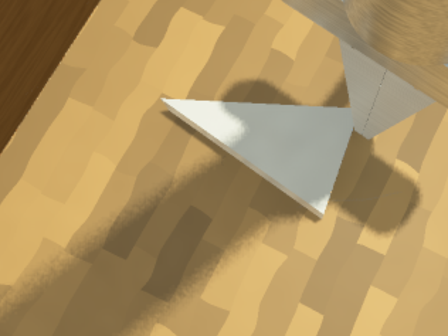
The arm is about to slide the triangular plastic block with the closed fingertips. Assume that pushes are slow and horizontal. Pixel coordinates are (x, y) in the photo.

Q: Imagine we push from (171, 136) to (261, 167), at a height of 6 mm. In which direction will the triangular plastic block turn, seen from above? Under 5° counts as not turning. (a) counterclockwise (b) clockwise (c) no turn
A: c
